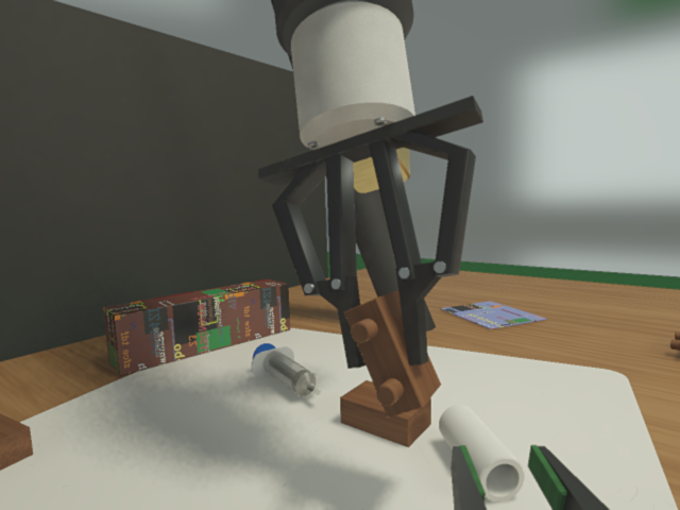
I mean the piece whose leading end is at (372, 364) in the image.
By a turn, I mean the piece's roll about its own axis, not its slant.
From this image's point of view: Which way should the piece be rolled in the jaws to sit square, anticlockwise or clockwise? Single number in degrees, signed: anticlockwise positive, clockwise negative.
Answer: -14
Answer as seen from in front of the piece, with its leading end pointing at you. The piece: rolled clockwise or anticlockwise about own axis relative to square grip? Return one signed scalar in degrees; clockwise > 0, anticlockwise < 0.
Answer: -14
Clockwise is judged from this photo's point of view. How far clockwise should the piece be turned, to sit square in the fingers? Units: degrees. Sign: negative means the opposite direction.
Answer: 14
